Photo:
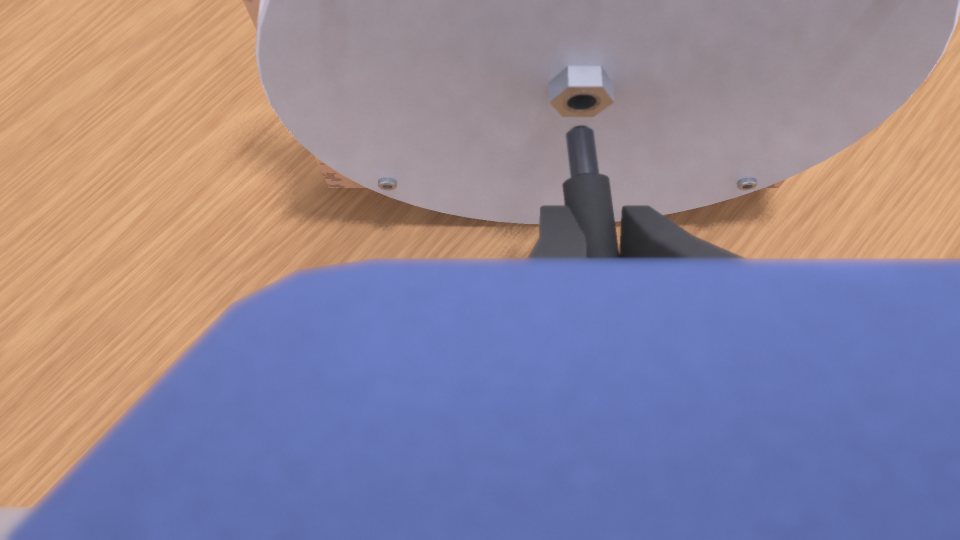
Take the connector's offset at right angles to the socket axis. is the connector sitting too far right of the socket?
no
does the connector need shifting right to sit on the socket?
yes
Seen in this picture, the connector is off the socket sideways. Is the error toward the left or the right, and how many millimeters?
Toward the left, 0.7 mm
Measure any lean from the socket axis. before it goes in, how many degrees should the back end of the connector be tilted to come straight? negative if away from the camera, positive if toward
+5°
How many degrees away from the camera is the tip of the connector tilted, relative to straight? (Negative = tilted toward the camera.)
-5°
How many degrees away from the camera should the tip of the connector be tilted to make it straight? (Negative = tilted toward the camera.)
5°
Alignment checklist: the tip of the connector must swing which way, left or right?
right
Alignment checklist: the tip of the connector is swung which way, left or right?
left
